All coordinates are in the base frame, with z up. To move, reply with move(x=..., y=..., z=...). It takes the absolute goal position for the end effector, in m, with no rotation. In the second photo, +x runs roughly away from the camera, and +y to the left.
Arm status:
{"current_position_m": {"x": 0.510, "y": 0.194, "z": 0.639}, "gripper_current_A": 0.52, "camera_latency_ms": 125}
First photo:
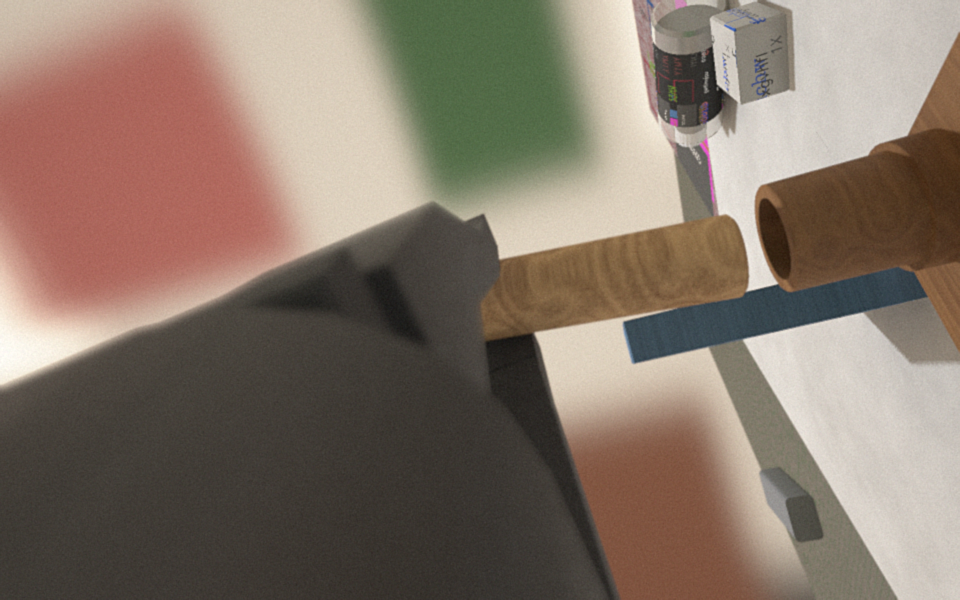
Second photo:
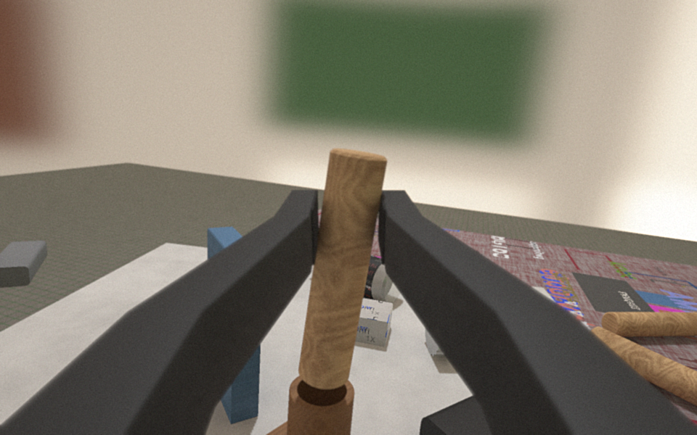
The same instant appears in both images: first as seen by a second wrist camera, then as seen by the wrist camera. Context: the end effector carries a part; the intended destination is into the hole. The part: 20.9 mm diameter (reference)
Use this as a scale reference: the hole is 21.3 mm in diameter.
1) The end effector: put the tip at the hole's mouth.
move(x=0.514, y=0.194, z=0.629)
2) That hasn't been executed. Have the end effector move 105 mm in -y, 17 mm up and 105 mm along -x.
move(x=0.405, y=0.089, z=0.656)
